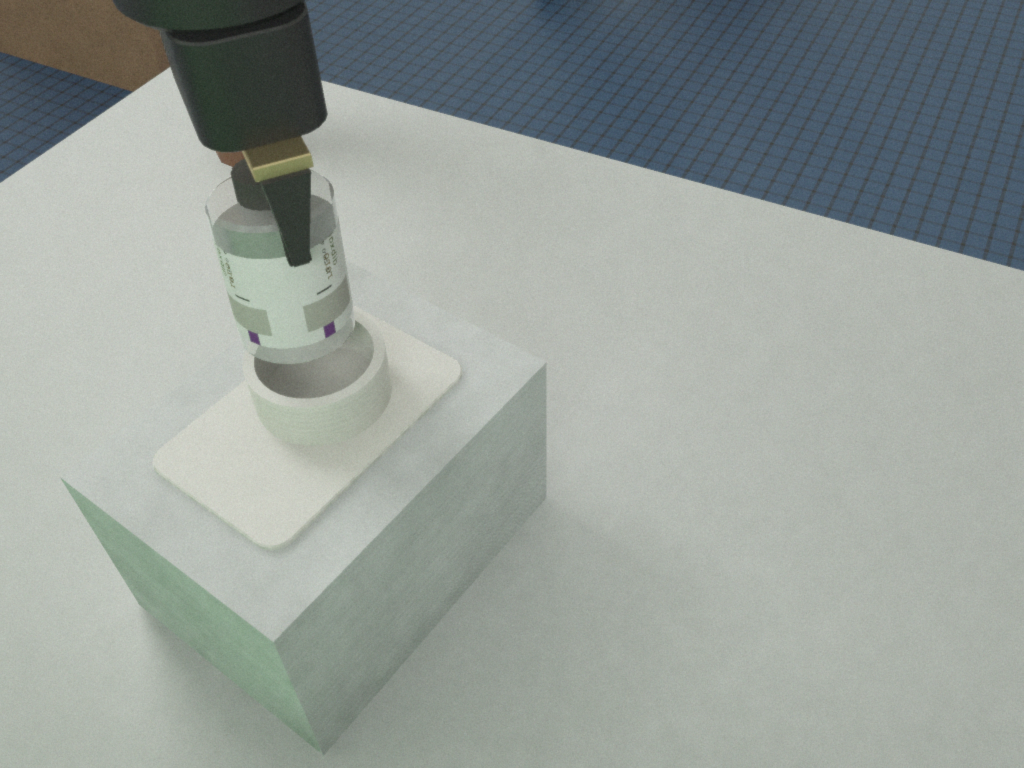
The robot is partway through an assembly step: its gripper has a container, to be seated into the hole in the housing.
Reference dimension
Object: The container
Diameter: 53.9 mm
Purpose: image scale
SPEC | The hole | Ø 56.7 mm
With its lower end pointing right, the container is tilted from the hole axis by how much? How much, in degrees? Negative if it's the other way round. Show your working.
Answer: Lower end at (298, 329)
50 mm back along its center line: (279, 240)
If it were straight, that would be at (276, 247)
The difference has a component of 4.2 px right
At about 2.34 px/mm, that's 4.2 / 2.34 = 1.8 mm
Its top leans asin(1.8 / 50) = 2° that way, so its lower end points left
=> -2
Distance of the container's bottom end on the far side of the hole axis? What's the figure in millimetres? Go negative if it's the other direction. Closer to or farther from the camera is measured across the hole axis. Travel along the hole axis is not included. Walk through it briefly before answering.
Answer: Lower end at (298, 329), hole at (314, 354)
Gap along the axis ≈ 8.7 mm
Pushed straight in, it lands at (302, 342)
Its miss has a component of 13.8 px farther from the camera
Scale that way ≈ 1.45 px/mm
Offset = 13.8 / 1.45 = 9.5 mm
=> 9.5
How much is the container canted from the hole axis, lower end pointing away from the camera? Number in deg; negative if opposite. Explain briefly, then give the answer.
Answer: If it were straight, the container would be seen about 48° from end-on
It's seen about 53° from end-on
Its top leans 53 - 48 = 5° farther from the camera, so its lower end points closer to the camera
=> -5
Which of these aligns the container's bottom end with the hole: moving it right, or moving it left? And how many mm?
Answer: 4.2 mm right
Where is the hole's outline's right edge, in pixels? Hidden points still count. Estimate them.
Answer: (372, 339)
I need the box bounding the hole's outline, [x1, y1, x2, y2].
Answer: [254, 313, 373, 398]
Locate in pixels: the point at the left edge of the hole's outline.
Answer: (254, 368)
